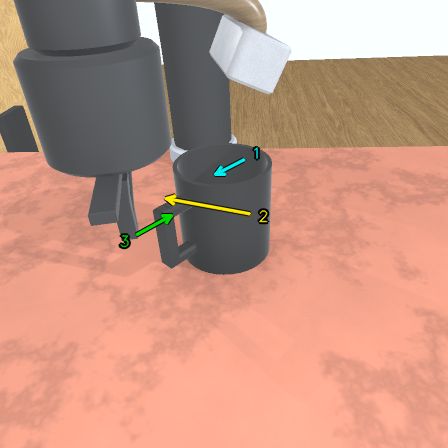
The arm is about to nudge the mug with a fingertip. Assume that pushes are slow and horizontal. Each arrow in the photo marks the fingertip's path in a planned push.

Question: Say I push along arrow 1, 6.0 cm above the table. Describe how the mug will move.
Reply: It slides, and turns counterclockwise by about 15° (seen from above).
